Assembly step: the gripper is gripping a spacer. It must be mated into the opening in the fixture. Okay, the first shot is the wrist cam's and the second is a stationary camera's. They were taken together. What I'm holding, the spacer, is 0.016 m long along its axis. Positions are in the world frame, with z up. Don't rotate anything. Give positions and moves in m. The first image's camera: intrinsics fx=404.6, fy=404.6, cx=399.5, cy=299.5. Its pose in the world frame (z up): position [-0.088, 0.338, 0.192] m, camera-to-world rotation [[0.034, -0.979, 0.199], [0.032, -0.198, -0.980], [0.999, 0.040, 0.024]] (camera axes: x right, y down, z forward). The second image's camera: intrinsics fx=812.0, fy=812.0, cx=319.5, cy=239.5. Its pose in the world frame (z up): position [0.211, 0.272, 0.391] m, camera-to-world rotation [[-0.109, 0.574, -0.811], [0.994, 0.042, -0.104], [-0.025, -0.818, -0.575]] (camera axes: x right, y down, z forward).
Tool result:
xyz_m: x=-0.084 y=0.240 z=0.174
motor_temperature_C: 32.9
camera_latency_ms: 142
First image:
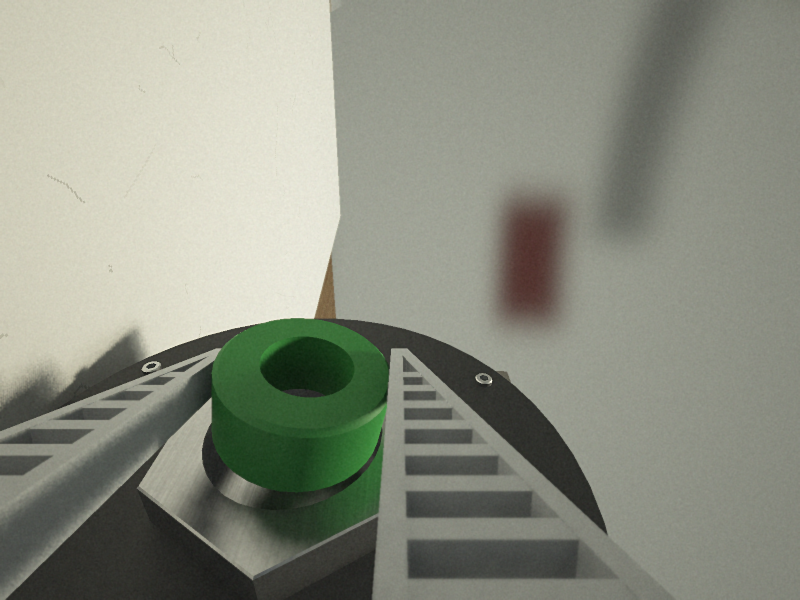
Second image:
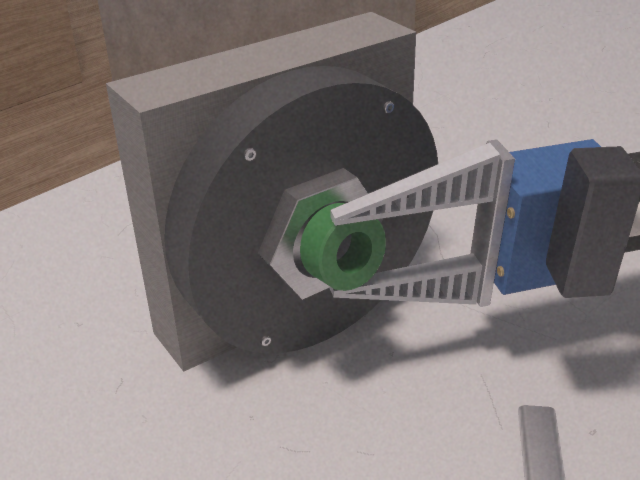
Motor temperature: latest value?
32.9 C
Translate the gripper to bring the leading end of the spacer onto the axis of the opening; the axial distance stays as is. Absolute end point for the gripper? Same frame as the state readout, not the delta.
x=-0.084 y=0.240 z=0.173
